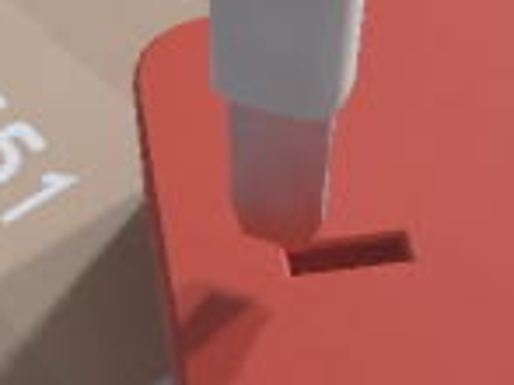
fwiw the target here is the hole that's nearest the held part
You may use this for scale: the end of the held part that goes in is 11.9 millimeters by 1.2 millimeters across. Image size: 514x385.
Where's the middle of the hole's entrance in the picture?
(346, 254)

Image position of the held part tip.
(274, 241)

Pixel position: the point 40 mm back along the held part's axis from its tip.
(283, 41)

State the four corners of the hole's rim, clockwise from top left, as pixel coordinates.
(285, 249), (401, 234), (408, 258), (290, 273)

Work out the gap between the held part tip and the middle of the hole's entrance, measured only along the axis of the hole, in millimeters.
3.7 mm

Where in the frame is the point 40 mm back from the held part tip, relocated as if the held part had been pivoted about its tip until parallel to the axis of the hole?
(281, 33)

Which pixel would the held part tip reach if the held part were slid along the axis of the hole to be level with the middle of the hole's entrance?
(273, 257)

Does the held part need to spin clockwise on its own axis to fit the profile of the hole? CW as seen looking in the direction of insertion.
No

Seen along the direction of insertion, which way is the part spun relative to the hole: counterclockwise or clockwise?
It's spun clockwise.

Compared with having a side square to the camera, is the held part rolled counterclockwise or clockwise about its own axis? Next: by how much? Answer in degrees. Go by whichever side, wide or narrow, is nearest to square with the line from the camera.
Clockwise, 19 degrees

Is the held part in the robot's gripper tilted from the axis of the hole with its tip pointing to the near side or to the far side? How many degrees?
Far side, 2 degrees

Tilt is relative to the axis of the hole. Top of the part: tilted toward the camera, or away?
Toward

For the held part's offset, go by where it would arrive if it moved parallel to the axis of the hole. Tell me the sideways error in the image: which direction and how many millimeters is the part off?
Left, 9.0 mm

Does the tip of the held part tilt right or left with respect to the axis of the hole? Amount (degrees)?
0 degrees

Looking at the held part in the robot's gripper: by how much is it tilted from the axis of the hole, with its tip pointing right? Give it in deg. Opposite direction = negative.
0
